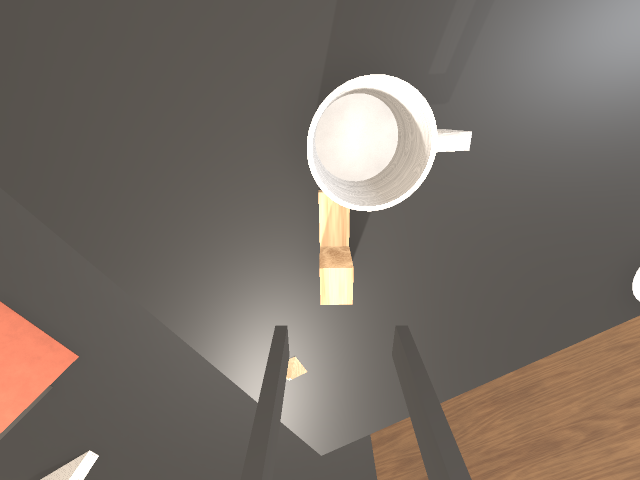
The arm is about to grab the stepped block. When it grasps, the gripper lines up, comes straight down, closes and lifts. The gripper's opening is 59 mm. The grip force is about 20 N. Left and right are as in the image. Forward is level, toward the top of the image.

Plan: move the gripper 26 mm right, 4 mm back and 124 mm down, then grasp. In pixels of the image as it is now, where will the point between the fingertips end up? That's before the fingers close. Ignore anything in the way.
(359, 250)

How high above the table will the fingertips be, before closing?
26 mm

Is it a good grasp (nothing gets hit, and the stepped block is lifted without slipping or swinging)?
No.

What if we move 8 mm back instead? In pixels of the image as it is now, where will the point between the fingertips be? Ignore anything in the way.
(340, 350)

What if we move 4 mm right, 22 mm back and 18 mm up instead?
(349, 396)
